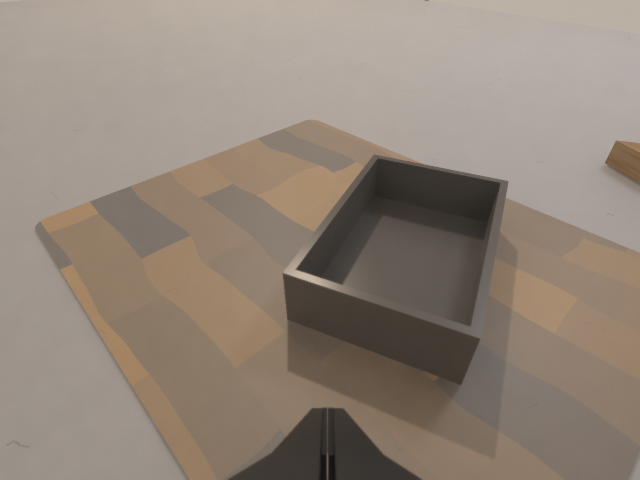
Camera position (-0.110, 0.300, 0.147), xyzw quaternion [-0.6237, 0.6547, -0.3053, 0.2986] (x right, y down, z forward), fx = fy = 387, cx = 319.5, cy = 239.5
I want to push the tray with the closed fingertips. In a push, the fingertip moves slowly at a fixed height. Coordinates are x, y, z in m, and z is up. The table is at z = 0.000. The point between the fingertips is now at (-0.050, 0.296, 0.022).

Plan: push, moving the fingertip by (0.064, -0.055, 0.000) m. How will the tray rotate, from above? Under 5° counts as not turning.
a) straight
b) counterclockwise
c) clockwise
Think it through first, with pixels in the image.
The push goes from (327, 419) to (440, 275).
In the image, it goes mostly up.
The center of mass is at (406, 250). Projected to the push's height, it's at (409, 235).
The push's line passes right of the center of mass.
Pushing up, right of the center of mass, turns it counterclockwise.
Answer: b

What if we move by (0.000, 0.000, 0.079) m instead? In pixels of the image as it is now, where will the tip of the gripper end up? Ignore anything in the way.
(328, 227)

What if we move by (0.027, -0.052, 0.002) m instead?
(460, 340)
